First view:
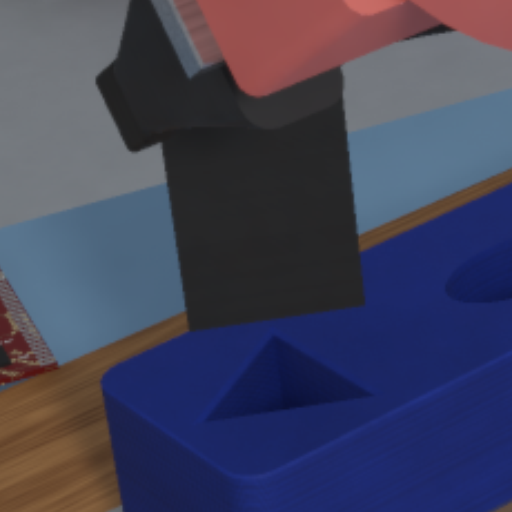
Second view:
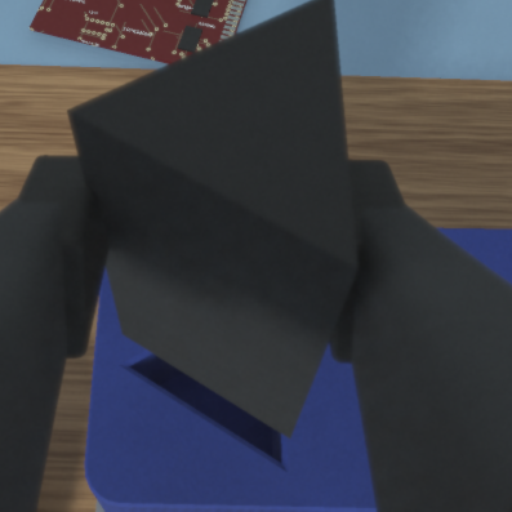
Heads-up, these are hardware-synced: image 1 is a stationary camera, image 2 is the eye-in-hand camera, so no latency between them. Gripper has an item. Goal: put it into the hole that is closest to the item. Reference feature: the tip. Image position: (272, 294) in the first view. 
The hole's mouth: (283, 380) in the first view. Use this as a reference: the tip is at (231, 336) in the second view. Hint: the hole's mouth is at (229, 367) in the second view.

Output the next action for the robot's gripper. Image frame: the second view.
It's lined up and straight, so slide it straight in.
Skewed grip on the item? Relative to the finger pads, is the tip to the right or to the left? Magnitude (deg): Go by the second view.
0°
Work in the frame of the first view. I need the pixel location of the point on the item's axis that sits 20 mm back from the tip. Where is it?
(260, 205)
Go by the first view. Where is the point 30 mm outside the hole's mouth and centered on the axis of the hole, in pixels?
(266, 250)
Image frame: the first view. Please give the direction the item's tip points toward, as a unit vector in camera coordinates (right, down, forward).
[0.10, 0.87, 0.48]
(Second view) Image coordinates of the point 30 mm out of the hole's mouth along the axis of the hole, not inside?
(233, 318)
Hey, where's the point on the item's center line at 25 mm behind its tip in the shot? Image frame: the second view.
(236, 288)
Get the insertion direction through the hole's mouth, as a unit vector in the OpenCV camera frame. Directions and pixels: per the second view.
[0.00, 0.57, 0.82]
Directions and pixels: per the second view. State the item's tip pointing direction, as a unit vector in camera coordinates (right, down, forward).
[0.00, 0.57, 0.82]
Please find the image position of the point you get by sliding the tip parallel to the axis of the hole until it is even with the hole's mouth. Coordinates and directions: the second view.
(229, 367)
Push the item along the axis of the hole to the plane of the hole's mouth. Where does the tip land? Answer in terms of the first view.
(283, 380)
